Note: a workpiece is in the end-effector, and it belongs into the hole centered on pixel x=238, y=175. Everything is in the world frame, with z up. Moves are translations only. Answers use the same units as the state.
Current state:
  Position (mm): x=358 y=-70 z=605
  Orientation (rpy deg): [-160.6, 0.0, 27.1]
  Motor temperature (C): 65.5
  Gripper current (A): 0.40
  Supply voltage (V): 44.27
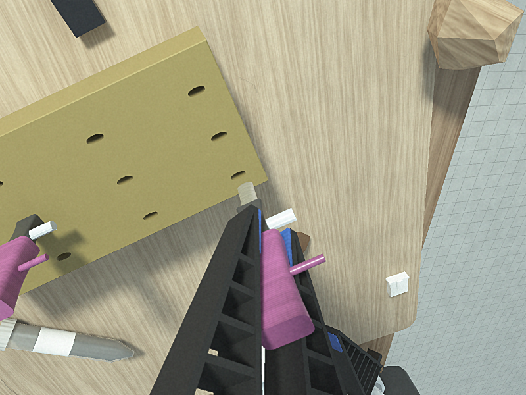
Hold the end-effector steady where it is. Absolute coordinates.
x=358 y=-70 z=605
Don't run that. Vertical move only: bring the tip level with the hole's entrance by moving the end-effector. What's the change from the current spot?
x=0 y=0 z=-25
